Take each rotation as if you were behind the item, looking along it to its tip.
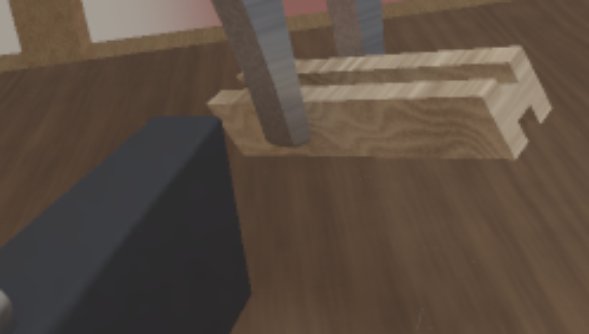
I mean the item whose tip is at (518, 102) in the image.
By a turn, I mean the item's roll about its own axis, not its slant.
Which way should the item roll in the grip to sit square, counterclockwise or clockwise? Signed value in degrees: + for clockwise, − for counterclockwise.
-21
